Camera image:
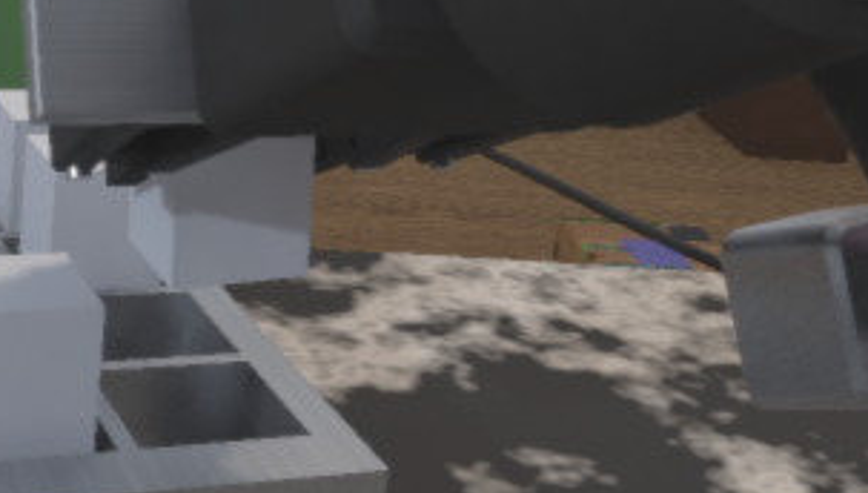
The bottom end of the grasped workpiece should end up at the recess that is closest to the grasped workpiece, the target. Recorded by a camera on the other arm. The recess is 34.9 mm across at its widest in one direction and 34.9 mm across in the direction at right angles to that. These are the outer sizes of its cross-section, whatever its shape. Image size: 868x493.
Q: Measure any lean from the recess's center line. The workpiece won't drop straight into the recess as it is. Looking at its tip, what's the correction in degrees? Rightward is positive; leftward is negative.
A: -3°
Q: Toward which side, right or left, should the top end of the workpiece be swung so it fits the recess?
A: right
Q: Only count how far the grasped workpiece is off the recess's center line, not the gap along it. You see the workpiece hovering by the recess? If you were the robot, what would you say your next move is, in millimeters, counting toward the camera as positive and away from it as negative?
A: +4 mm
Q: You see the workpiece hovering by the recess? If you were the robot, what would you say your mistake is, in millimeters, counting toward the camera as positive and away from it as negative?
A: -4 mm
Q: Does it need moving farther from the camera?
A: No.
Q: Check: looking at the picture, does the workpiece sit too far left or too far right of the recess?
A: Too far right
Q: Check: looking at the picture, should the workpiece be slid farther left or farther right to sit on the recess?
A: Farther left
